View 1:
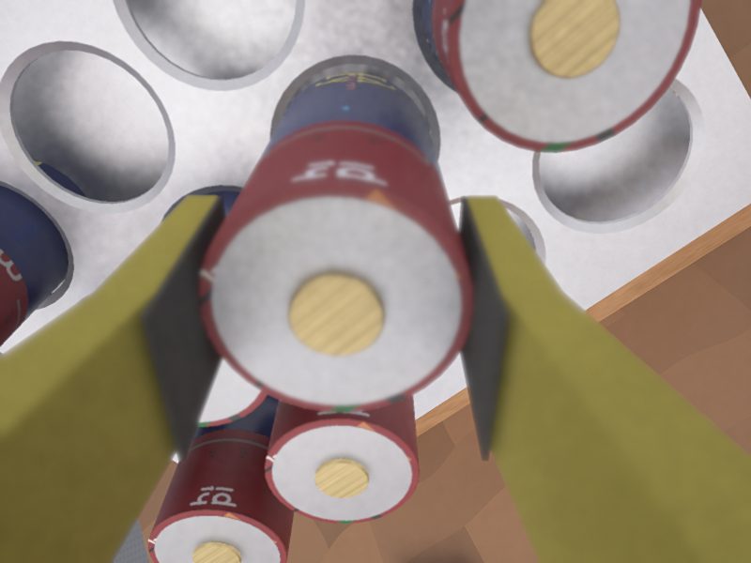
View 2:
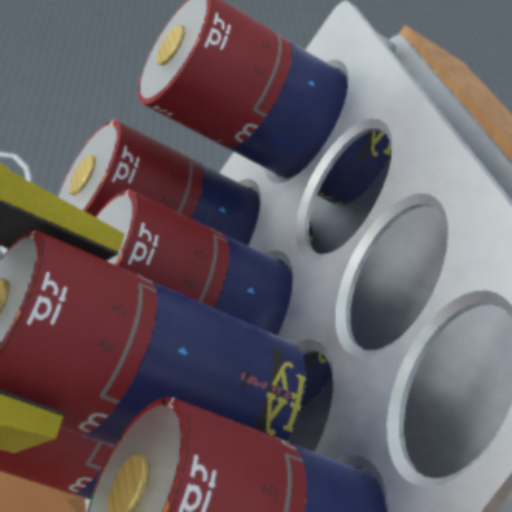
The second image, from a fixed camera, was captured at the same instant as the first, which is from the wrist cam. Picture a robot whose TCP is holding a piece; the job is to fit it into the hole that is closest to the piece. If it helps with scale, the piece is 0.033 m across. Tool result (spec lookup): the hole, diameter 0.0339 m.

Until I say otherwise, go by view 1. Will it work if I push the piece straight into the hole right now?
Yes. It's lined up and straight, so push it straight in.

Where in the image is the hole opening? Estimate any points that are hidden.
[355, 146]

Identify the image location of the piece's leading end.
[354, 153]

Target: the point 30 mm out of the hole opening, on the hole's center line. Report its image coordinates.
[349, 197]

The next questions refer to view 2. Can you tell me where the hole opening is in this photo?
[280, 421]

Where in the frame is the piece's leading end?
[261, 413]

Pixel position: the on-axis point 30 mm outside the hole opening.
[160, 374]

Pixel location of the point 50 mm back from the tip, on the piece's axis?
[47, 329]

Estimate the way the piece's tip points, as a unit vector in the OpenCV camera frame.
[0.73, 0.44, 0.53]

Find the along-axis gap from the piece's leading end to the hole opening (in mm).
5 mm

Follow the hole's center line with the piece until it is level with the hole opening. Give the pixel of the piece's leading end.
[280, 421]

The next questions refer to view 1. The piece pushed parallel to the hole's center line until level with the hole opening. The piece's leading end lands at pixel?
[355, 146]
